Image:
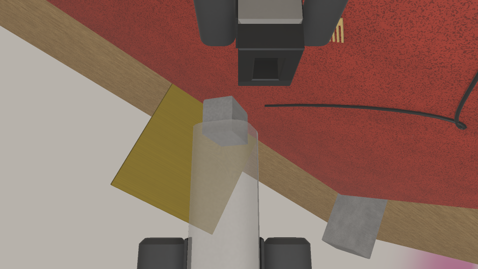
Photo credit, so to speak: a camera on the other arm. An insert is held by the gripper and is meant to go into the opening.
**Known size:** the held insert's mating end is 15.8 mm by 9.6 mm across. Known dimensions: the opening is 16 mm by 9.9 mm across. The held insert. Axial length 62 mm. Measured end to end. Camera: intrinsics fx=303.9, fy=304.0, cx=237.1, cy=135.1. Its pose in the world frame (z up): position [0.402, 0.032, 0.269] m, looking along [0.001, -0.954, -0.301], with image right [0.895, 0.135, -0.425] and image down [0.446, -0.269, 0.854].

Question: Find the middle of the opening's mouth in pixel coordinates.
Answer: (267, 70)

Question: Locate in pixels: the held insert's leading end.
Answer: (226, 106)

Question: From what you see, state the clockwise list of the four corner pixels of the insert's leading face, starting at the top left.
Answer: (204, 99), (231, 95), (246, 112), (222, 115)

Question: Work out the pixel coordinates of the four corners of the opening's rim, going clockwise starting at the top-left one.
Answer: (254, 58), (284, 58), (278, 80), (252, 80)

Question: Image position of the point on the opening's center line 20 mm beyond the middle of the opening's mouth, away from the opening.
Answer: (268, 123)

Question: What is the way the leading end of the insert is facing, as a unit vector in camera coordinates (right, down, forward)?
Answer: [0.00, -0.96, 0.29]

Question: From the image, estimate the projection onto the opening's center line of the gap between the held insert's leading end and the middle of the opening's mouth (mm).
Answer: 15.7 mm

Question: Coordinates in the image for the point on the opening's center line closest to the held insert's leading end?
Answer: (268, 111)

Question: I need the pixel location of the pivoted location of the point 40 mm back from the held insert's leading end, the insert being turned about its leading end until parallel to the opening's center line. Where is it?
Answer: (225, 233)

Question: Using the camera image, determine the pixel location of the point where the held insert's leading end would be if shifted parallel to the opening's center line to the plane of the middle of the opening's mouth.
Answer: (227, 63)

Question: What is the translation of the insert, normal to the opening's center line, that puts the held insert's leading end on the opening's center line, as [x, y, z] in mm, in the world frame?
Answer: [13.4, -2.6, -6.4]

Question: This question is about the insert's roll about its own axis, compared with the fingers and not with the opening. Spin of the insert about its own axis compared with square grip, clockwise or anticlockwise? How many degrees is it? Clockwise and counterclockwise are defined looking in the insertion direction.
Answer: Anticlockwise, 19 deg

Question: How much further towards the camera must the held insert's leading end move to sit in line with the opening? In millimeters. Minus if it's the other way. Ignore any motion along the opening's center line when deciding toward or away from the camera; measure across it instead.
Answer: -5.1

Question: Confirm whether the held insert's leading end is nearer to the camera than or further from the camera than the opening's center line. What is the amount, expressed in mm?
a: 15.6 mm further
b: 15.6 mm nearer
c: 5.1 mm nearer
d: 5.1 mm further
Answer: c

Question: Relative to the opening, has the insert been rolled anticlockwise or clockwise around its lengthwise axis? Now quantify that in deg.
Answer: Anticlockwise, 19 deg

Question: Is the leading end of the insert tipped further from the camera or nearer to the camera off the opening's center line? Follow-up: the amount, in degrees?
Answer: Further, 1 deg

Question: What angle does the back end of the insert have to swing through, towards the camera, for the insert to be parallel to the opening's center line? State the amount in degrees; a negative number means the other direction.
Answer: -1

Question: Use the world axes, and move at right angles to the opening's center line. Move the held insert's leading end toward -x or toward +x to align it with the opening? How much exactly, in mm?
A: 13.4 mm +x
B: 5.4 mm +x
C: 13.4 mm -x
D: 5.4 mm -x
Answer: A

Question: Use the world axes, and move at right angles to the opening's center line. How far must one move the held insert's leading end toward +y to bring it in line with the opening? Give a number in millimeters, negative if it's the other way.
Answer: -2.6

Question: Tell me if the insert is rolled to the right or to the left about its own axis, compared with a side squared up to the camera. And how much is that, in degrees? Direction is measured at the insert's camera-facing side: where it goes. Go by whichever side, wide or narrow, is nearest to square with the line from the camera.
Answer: Left, 21 deg

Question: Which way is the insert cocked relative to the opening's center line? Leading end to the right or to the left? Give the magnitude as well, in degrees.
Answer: 0 deg
